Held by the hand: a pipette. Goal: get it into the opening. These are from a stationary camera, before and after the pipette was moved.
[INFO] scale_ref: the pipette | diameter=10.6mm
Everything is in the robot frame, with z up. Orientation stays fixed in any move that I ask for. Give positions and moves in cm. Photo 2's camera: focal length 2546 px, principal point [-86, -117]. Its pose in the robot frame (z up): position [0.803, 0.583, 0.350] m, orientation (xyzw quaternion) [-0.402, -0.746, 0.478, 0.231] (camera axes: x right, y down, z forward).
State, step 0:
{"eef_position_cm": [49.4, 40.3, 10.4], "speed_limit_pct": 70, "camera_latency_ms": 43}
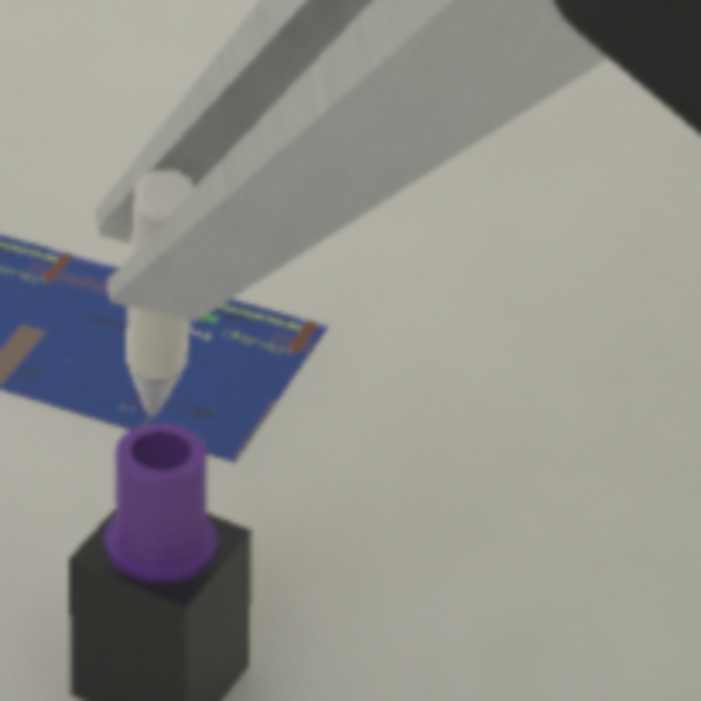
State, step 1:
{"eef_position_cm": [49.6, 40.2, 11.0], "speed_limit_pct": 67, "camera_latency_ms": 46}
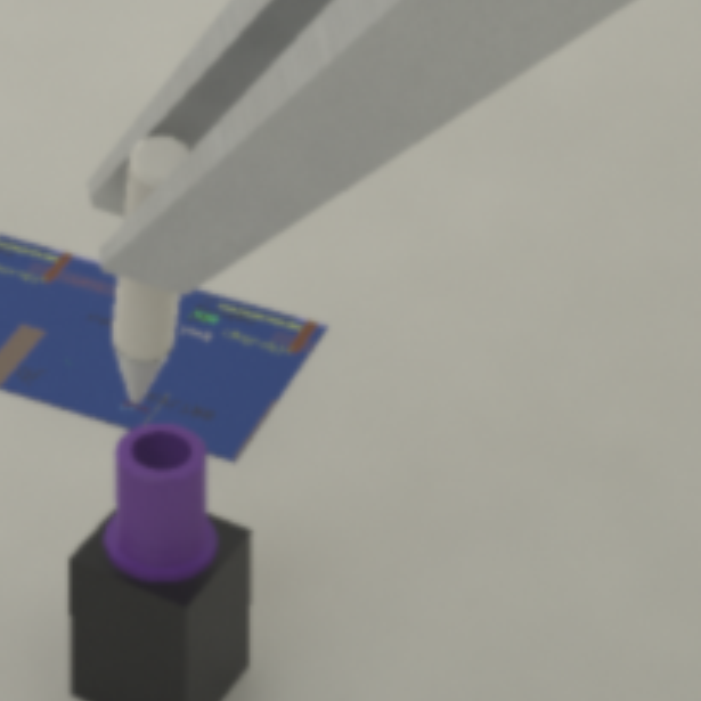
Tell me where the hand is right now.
[49.6, 40.2, 11.0]
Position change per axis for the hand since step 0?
[0.2, -0.1, 0.6]
